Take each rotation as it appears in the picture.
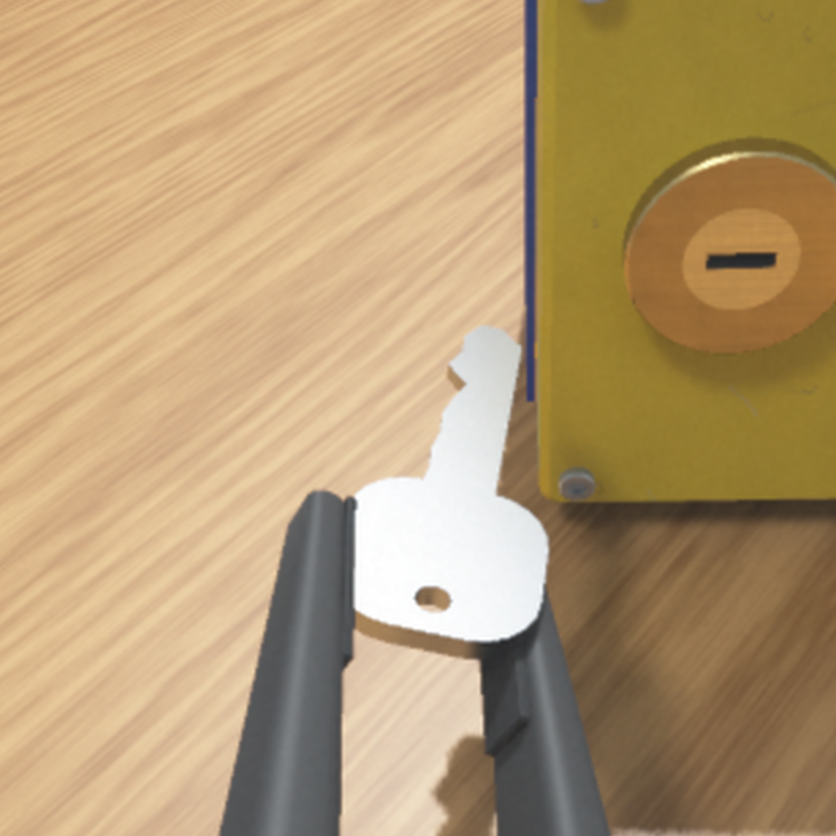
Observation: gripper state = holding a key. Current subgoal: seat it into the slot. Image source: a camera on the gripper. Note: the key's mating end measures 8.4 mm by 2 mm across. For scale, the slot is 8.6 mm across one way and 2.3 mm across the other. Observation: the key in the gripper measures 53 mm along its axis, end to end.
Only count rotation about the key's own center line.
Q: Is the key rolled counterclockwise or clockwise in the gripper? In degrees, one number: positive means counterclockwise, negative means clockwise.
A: +21
